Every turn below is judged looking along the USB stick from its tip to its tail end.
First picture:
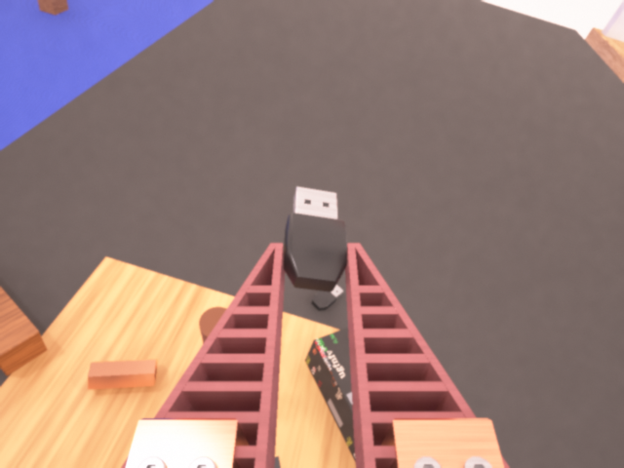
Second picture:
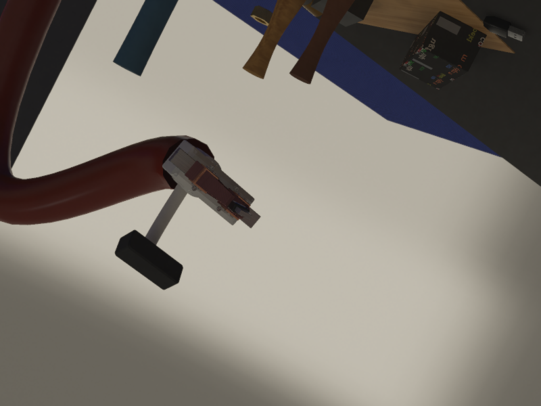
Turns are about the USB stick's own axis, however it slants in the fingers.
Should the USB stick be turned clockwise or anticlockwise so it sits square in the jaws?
clockwise
